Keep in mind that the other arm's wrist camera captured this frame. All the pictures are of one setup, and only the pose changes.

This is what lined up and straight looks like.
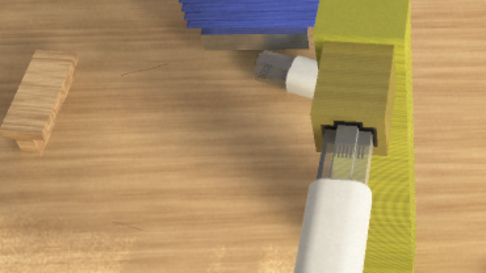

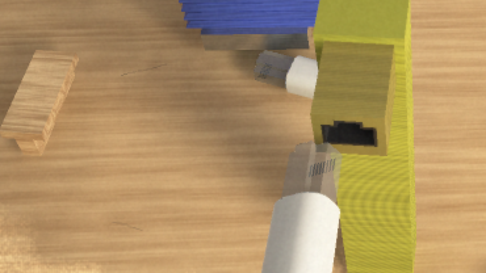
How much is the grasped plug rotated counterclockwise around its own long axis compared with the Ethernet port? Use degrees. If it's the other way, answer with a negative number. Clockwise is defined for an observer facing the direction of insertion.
+29

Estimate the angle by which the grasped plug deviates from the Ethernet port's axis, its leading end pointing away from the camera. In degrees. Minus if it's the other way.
+3

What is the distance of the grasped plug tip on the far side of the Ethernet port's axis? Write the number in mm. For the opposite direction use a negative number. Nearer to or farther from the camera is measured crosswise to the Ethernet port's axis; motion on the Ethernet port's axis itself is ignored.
+6.3

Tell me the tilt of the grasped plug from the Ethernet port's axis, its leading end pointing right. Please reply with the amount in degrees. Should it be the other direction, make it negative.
-1

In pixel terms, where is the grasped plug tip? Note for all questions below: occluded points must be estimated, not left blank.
(316, 153)

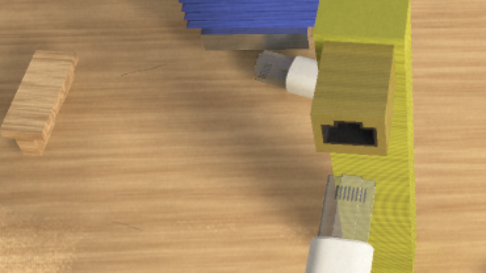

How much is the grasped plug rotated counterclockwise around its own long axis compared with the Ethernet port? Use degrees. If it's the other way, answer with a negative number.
-5

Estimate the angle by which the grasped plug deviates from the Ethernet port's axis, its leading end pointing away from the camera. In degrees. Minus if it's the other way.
-13

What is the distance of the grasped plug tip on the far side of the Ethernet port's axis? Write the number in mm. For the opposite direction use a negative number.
+1.9

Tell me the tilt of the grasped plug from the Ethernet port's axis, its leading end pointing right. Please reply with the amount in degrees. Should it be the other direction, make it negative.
0

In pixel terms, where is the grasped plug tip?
(352, 181)

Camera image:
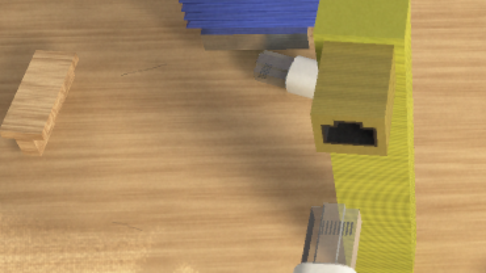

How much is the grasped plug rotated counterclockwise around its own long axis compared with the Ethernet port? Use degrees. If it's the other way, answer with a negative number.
+2

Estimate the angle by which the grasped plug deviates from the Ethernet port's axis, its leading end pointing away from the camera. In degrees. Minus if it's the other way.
-1

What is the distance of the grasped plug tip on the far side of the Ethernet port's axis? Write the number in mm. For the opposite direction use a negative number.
+6.9

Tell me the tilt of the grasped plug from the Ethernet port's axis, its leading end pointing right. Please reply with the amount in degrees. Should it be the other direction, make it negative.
+1

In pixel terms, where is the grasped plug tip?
(336, 213)

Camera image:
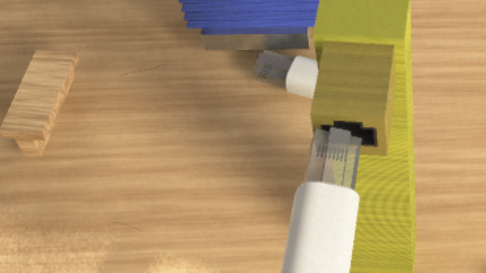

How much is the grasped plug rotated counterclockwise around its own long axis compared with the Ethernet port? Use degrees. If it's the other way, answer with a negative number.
-16

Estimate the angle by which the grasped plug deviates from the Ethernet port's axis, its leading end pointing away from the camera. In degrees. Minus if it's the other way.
-2

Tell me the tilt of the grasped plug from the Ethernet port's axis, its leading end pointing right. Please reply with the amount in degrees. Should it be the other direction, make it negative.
0

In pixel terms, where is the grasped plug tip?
(336, 138)

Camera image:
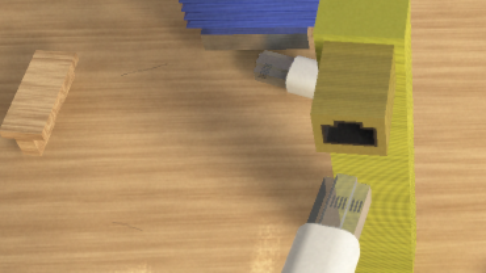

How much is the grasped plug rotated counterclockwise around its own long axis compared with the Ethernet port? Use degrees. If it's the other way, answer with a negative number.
+1

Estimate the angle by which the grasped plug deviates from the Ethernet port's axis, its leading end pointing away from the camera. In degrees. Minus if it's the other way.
+6

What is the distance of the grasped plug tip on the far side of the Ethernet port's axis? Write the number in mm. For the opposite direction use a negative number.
+4.0

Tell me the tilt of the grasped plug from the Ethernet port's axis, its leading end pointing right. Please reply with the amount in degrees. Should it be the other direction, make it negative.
+10

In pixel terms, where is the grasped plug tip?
(348, 188)
